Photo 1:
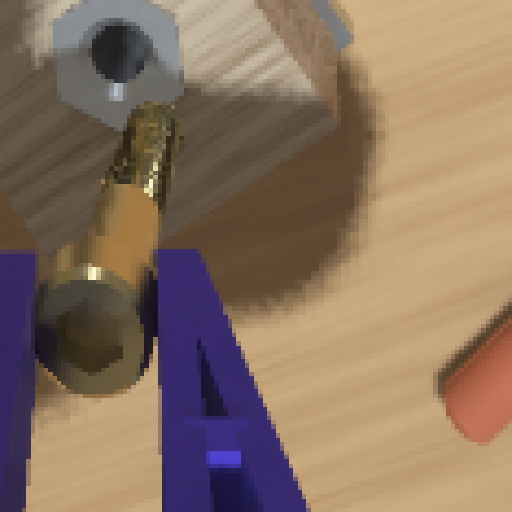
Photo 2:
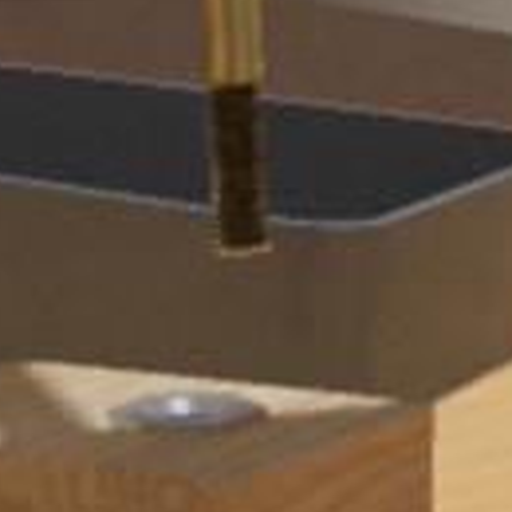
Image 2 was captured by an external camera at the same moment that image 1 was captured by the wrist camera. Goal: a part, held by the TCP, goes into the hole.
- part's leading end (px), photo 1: (155, 129)
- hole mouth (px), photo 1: (116, 58)
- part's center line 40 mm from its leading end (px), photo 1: (97, 312)
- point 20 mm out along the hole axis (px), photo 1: (94, 123)
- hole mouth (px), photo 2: (186, 407)
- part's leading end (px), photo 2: (241, 249)
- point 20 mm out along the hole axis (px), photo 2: (183, 261)
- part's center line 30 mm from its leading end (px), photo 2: (229, 21)
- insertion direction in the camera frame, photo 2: [0.05, 0.93, 0.35]
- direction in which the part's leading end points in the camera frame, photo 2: [0.08, 0.94, 0.32]
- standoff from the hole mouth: 20.8 mm
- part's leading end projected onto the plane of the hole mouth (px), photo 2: (243, 400)
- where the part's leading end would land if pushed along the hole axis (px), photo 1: (171, 61)
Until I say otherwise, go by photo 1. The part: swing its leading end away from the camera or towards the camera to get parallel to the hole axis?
towards
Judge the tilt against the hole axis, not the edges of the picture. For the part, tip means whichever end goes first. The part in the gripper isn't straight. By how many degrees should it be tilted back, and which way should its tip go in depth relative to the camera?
2°, tip toward the camera
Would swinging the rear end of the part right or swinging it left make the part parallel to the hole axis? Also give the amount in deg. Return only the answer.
right, 2°
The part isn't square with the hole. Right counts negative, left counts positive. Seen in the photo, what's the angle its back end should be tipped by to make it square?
-2°
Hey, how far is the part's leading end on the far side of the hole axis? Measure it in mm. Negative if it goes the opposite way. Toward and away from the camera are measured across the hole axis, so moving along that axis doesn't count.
-2.6
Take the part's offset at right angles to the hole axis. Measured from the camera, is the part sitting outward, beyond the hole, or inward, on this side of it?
Inward
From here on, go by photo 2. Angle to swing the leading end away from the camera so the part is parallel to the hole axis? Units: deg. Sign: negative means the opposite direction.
1
